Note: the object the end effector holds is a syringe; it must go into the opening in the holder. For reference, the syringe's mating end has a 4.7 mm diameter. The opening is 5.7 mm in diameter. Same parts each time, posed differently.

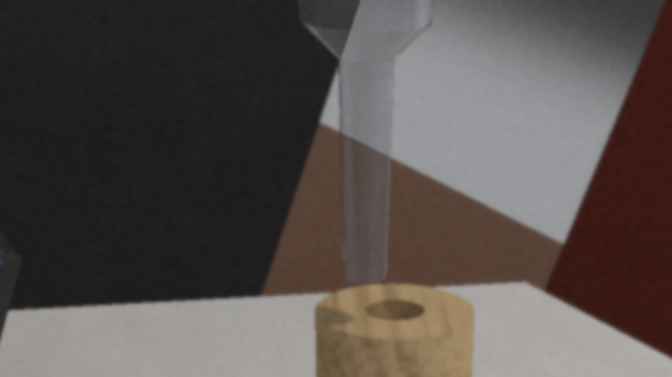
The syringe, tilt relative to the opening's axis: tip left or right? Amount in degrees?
0 degrees
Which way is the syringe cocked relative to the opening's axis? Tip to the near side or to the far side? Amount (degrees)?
0 degrees
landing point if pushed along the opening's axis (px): [364, 325]

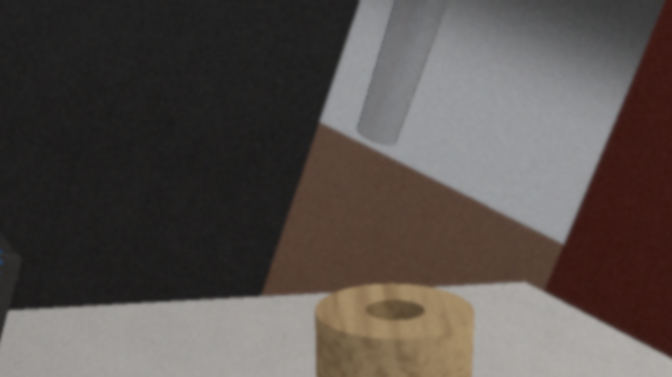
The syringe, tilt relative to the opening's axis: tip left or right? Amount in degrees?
left, 17 degrees
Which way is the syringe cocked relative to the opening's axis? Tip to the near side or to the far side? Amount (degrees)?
far side, 10 degrees
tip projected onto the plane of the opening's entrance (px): [375, 304]

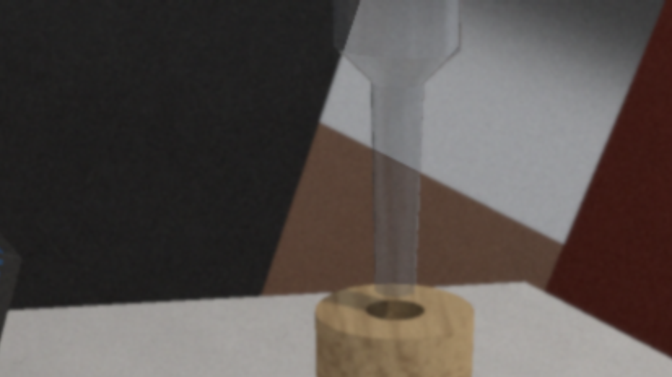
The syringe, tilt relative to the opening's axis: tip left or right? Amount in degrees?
0 degrees
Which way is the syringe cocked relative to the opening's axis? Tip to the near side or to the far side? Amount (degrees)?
0 degrees
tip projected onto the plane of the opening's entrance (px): [395, 309]

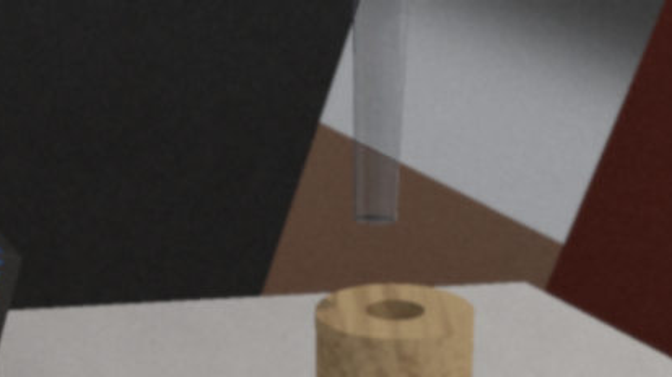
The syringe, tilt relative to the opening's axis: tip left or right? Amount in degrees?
left, 1 degree
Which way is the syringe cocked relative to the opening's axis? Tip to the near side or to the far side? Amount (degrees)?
near side, 2 degrees
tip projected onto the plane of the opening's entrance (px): [374, 319]

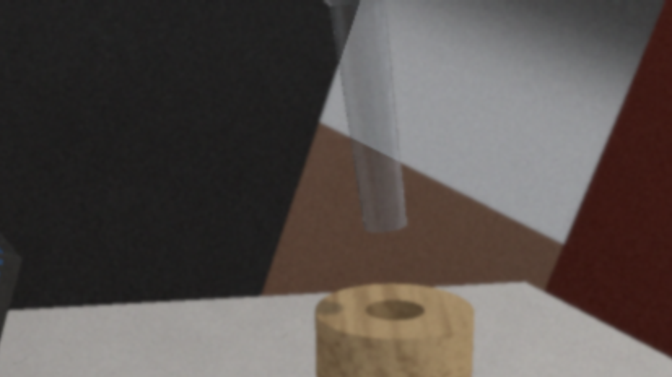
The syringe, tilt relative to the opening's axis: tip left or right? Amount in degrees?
right, 7 degrees
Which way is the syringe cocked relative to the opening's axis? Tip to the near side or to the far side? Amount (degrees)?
near side, 1 degree
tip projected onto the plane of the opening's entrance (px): [384, 322]

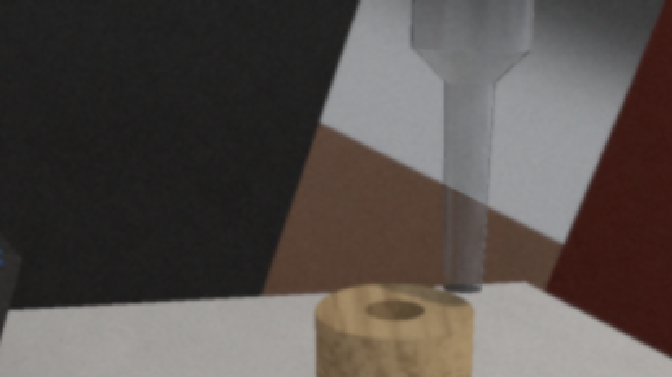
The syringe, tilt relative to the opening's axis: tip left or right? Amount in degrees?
0 degrees
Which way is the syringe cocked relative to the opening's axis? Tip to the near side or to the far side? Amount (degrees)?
near side, 6 degrees
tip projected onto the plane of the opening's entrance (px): [461, 301]

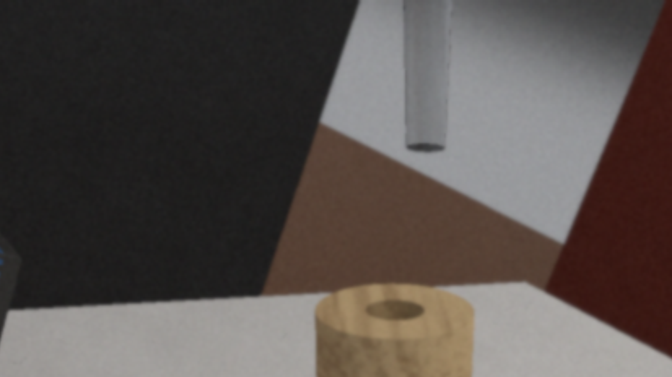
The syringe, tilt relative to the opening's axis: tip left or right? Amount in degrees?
0 degrees
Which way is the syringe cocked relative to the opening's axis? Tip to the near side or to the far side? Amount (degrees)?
0 degrees
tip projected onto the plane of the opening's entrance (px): [422, 288]

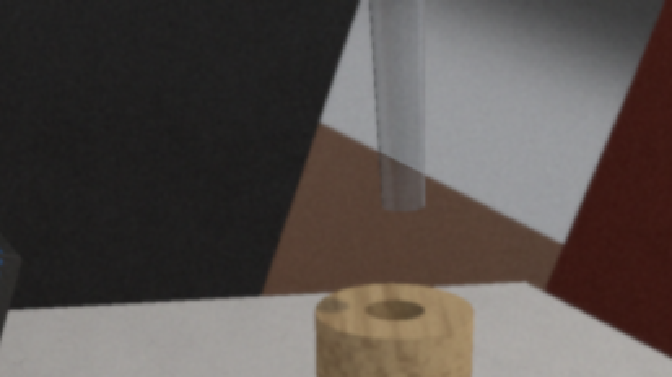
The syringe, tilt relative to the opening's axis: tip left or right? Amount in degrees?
right, 3 degrees
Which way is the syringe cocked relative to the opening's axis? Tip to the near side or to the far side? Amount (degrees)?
near side, 1 degree
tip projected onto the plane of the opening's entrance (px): [401, 323]
